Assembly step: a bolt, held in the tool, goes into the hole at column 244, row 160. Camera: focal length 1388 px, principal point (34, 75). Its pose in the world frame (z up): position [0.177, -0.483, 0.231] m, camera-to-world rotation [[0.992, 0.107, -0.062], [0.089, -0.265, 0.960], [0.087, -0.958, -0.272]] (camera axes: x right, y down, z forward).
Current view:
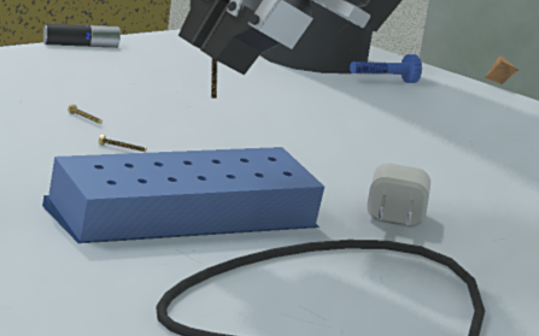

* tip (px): (213, 97)
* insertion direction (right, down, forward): [-0.13, 0.91, 0.39]
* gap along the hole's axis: 0.0353 m
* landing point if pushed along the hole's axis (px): (199, 167)
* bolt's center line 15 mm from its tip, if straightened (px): (219, 67)
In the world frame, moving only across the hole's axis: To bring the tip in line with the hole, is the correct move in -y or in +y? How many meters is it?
+y, 0.0155 m
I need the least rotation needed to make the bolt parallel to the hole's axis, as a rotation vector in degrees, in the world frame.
[4, 9, 1]
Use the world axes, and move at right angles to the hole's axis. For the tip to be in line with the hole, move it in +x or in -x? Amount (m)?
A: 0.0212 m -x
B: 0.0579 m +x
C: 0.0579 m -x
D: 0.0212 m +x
D
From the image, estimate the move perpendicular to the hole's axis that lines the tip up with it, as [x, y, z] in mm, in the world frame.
[21.2, 15.5, 0.6]
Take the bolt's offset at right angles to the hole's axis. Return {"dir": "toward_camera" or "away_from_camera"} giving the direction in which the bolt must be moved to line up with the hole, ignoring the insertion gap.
{"dir": "away_from_camera"}
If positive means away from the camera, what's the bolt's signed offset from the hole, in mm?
-17.7 mm
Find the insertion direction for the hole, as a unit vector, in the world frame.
[-0.06, 0.12, -0.99]
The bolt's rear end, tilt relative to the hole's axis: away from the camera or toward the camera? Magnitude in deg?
away, 2.8 deg
